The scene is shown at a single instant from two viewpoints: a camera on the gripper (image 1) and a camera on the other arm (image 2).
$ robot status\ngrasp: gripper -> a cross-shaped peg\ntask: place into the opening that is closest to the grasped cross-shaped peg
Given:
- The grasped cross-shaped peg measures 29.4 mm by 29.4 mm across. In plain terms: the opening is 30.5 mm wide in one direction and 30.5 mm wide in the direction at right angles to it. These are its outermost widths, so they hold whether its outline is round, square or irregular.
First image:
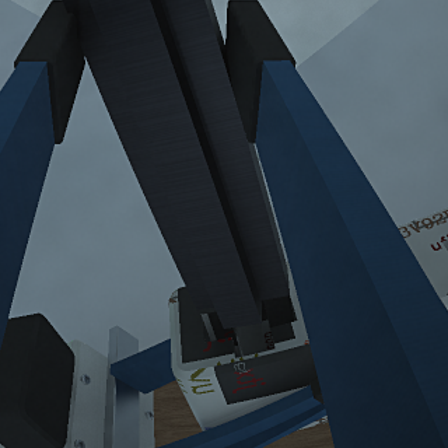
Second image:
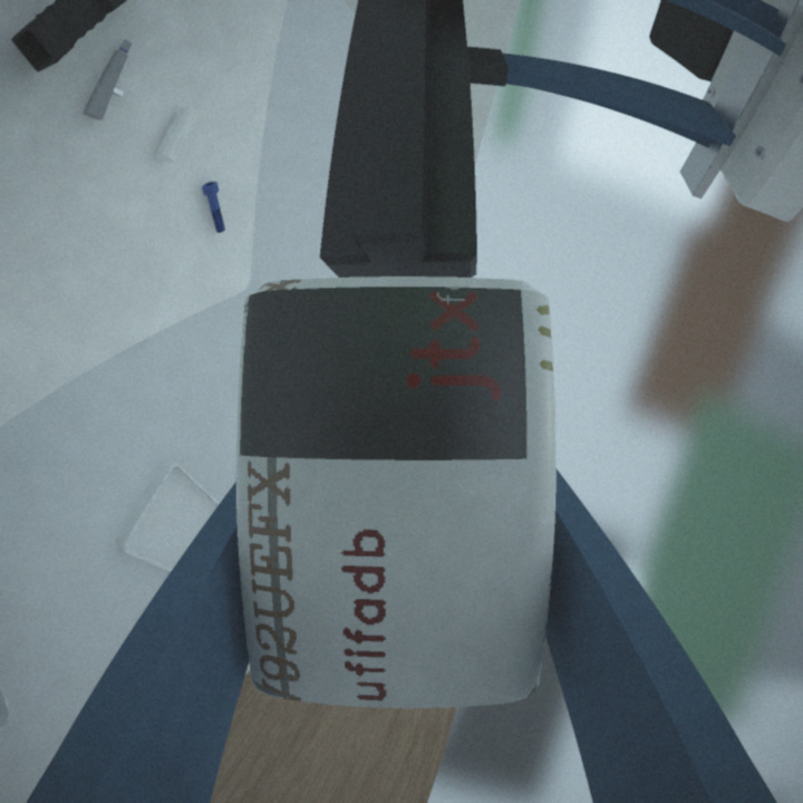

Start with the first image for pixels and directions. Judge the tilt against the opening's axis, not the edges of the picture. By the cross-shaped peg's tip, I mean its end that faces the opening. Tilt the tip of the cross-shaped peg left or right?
Left
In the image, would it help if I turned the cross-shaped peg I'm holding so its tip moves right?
No
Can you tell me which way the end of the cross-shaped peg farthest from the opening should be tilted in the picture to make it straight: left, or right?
Right
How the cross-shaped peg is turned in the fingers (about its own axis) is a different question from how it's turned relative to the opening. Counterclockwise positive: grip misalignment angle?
-7°
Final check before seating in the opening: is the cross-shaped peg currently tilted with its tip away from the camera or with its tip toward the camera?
It is tilted with its tip 2° away from the camera.
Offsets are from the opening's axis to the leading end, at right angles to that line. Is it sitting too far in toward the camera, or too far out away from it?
Too far out away from it
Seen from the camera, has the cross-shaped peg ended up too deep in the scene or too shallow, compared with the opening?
Too deep
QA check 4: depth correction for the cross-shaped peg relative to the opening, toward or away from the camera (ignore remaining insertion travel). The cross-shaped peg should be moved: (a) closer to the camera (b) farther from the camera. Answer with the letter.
a
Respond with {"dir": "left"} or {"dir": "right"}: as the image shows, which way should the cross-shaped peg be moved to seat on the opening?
{"dir": "left"}
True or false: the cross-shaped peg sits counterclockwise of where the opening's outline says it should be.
False.
